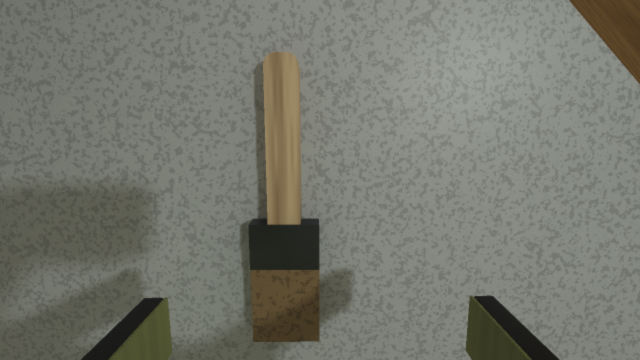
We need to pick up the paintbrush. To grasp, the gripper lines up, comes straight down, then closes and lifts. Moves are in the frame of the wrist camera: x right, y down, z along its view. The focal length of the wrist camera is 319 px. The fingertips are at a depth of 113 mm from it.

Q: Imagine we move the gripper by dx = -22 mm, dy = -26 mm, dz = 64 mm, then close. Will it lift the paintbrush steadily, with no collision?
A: Yes
